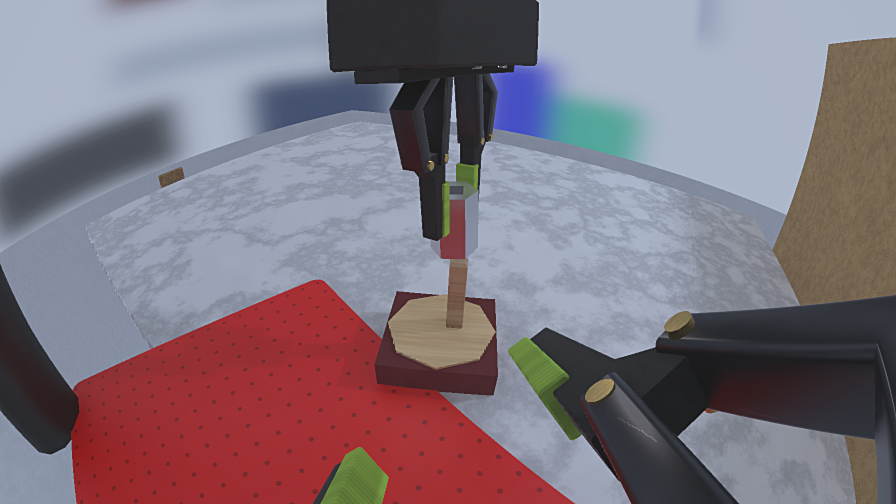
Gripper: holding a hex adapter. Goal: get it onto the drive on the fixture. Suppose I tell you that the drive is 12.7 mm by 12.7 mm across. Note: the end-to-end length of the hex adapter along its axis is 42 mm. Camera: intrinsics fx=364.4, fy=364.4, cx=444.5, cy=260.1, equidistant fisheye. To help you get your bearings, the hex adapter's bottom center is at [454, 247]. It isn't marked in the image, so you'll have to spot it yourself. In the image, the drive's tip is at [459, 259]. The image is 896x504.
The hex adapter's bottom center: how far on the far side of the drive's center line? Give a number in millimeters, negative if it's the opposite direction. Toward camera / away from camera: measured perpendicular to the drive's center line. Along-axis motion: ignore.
-1.3
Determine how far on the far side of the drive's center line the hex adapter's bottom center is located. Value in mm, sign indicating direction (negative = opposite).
-1.3
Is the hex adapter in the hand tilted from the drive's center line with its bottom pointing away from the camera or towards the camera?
away
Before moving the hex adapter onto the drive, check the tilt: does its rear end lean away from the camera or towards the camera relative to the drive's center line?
towards
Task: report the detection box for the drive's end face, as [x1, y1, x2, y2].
[451, 255, 467, 264]
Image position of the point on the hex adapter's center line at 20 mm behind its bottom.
[453, 221]
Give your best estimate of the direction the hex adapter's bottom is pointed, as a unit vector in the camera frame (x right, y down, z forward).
[0.03, 0.82, 0.57]
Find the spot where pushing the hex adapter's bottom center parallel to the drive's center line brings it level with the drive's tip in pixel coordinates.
[453, 260]
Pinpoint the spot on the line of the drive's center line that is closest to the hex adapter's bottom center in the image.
[460, 247]
